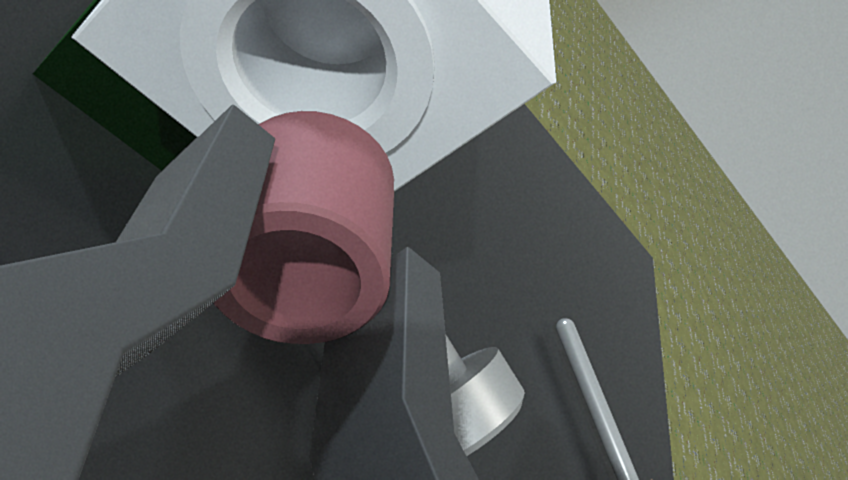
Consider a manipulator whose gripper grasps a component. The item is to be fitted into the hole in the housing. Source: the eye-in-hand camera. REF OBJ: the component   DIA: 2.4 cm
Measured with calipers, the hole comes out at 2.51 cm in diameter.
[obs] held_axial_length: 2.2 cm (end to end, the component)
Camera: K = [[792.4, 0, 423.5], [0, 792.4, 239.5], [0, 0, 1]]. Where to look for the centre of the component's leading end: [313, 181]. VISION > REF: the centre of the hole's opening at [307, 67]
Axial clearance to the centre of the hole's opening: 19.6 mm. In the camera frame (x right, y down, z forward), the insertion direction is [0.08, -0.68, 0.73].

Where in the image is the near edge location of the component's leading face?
[335, 115]
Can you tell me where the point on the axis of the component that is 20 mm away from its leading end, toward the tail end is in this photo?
[296, 271]
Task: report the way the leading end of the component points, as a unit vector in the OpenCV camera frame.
[0.00, -0.63, 0.78]
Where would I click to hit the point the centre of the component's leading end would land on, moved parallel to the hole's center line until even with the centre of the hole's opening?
[334, 108]
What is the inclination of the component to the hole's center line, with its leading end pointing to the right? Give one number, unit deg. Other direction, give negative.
-3
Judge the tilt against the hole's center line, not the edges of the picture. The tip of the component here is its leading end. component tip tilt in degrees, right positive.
-3
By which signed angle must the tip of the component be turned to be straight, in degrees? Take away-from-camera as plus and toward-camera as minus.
-5°
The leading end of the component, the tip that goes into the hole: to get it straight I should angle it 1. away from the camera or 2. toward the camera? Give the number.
2
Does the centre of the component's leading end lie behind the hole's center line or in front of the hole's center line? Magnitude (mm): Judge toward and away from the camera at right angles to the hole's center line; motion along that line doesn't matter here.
behind, 5.8 mm
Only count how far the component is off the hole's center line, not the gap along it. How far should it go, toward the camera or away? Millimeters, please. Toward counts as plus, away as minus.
+5.8 mm
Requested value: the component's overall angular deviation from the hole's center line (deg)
6 degrees
